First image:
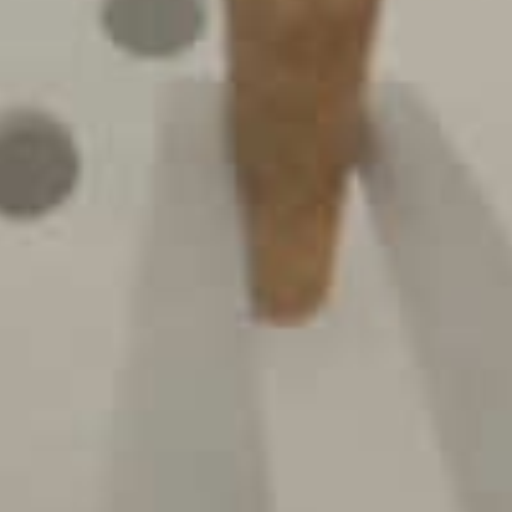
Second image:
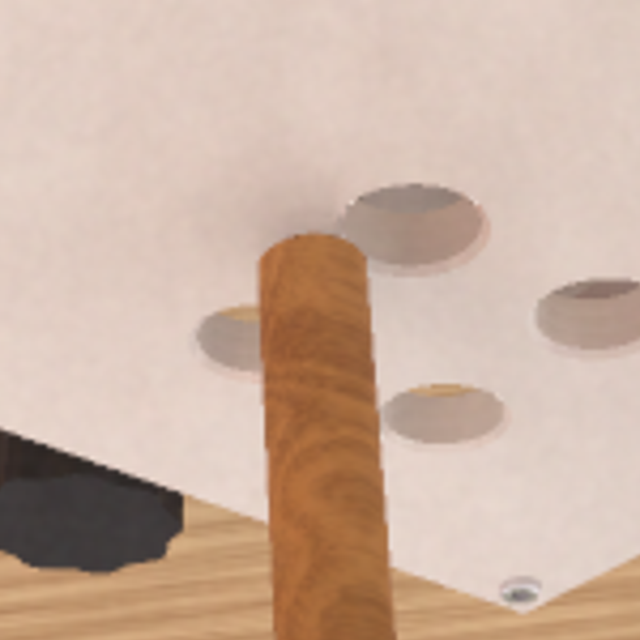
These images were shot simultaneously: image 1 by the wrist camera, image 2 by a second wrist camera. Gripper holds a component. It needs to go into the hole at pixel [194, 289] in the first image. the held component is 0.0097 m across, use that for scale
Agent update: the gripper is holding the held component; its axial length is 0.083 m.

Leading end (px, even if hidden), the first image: [282, 279]
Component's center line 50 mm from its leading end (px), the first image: [292, 122]
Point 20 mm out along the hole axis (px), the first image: [199, 235]
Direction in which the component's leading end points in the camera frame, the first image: [0.06, 0.45, 0.89]
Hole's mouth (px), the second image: [412, 232]
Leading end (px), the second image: [311, 263]
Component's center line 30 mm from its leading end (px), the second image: [330, 561]
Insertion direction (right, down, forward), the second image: [0.00, -0.89, 0.46]
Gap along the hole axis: 3 mm
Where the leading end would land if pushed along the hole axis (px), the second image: [311, 233]
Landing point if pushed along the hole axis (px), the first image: [280, 287]
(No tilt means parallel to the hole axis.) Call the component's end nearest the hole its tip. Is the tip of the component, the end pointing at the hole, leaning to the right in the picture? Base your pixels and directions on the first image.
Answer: Yes
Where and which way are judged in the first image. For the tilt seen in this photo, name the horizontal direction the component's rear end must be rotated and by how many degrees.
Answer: Right, 3°
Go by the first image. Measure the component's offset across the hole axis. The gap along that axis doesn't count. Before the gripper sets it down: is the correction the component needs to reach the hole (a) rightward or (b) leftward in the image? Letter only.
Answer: b
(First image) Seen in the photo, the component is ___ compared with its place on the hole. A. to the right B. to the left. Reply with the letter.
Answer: A
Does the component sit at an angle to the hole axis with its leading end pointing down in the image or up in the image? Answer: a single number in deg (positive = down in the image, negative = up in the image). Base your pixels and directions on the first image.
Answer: -2
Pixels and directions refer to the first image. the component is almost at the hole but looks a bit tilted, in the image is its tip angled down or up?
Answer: its tip is angled up.
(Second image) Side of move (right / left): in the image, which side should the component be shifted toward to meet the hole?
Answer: Right
